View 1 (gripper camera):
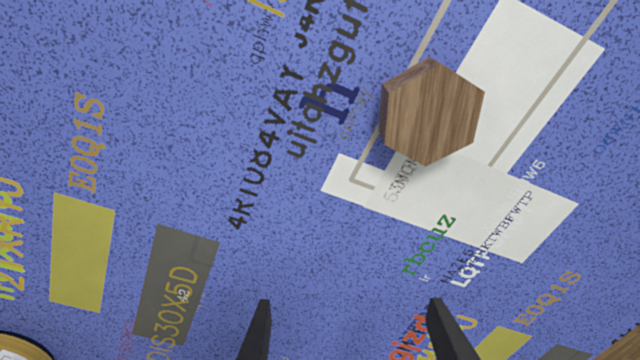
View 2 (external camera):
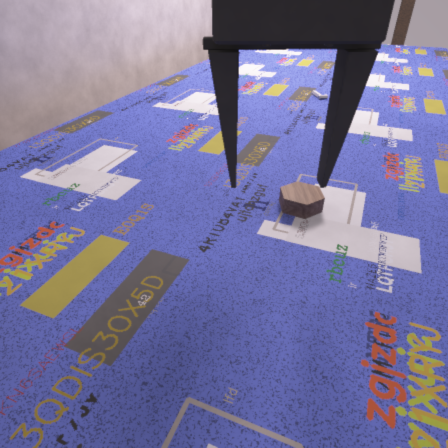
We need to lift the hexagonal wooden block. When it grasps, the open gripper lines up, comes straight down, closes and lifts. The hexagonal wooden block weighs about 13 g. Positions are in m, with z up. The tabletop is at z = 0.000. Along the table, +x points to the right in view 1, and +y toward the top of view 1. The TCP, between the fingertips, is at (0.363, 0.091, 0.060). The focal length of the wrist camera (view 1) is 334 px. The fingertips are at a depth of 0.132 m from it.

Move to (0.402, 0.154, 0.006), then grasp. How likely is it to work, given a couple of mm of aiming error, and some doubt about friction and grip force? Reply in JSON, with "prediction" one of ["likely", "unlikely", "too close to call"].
{"prediction": "likely"}
